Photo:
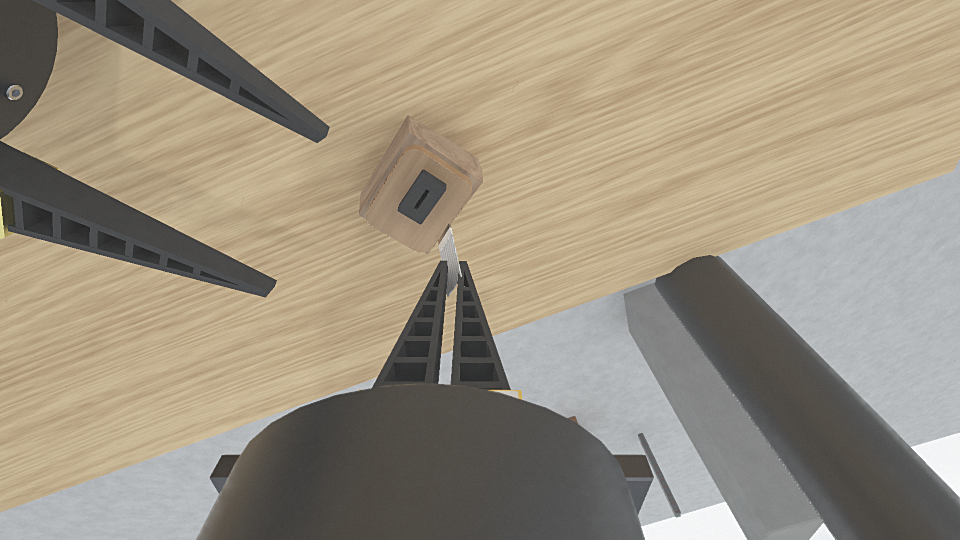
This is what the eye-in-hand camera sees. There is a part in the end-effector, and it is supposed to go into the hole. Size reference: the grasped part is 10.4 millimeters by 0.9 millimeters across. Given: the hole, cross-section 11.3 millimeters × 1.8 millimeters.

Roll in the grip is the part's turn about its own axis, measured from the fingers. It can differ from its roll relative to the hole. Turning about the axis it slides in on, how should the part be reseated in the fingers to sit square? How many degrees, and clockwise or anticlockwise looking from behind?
31 degrees anticlockwise
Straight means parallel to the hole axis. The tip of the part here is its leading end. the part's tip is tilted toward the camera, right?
no
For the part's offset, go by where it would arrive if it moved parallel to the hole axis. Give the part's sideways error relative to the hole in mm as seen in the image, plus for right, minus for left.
+12.7 mm
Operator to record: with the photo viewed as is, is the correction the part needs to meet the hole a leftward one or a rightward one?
Leftward
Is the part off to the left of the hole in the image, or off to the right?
It's off to the right.
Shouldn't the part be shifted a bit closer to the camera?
Yes
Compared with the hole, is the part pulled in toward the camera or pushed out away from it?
Pushed out
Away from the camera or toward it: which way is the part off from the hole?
away
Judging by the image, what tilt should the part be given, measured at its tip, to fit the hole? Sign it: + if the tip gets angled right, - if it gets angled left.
8°
